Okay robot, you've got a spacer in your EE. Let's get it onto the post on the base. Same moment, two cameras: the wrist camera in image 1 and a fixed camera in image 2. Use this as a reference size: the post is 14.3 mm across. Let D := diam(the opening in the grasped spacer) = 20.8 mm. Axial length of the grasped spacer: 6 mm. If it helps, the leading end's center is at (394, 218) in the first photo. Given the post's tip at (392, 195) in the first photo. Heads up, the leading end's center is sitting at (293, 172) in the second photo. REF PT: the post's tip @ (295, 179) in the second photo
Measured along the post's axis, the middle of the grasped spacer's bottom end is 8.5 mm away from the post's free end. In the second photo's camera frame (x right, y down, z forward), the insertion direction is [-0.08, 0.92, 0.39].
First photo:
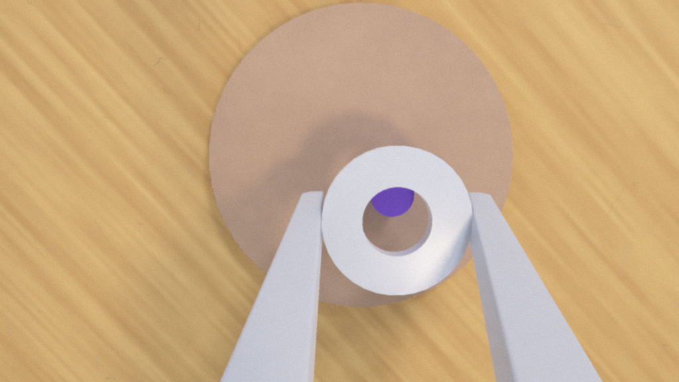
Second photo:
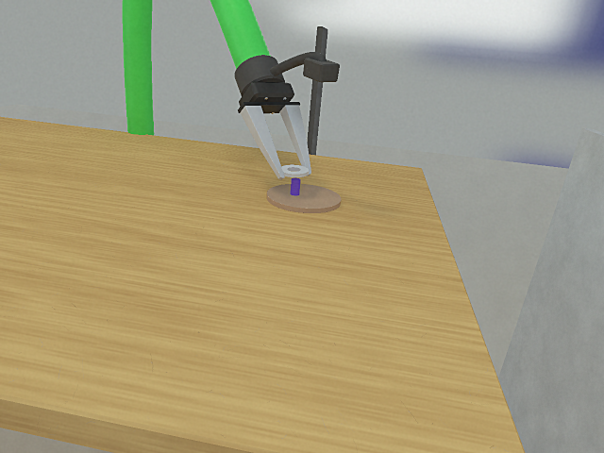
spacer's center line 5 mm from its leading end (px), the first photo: (397, 221)
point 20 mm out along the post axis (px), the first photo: (397, 204)
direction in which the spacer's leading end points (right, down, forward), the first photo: [-0.02, -0.11, 0.99]
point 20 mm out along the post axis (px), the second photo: (297, 166)
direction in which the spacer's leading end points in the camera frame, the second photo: [-0.05, 0.90, 0.43]
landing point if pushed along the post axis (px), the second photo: (293, 178)
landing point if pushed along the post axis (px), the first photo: (392, 213)
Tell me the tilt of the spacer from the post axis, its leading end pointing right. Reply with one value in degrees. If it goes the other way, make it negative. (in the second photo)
2
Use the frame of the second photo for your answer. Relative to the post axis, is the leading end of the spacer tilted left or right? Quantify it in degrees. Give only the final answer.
right, 2°
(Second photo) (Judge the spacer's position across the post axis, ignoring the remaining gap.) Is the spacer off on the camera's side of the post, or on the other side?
the other side
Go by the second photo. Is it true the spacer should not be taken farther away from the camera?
Yes
